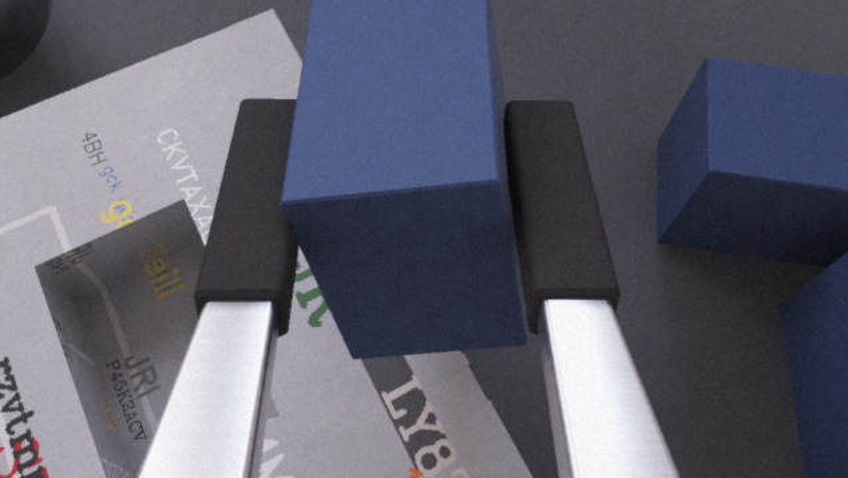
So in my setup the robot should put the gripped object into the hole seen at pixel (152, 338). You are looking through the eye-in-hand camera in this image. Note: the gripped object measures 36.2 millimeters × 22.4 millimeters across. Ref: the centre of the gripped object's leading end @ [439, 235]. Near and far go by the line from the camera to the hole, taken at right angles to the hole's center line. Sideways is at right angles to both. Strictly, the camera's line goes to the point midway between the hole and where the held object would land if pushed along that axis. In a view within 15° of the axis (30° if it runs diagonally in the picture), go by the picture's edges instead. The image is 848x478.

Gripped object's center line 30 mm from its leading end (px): [399, 88]
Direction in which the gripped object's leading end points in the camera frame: [0.15, 0.69, 0.70]
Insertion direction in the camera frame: [-0.05, 0.50, 0.86]
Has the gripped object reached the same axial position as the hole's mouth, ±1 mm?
No
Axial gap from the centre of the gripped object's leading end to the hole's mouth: 0.0133 m
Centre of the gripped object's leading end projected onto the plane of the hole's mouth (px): [435, 266]
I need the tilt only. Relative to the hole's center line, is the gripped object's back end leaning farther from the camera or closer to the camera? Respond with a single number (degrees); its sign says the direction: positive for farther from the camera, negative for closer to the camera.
+18
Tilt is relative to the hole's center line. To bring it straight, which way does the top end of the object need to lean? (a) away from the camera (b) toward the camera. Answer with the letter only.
b
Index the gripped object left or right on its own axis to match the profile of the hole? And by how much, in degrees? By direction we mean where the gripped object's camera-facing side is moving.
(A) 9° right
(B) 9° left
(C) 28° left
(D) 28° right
D
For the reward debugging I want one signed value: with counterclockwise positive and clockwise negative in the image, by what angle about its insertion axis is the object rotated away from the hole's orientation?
-28°
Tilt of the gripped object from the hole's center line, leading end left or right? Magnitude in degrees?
Right, 5°
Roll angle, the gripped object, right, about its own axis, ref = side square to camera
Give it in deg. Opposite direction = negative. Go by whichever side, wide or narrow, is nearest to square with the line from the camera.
-12
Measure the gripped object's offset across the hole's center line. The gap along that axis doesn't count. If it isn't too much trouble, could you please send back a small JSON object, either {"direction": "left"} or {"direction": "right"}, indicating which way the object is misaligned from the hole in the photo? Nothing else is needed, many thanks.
{"direction": "right"}
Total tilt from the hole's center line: 19°
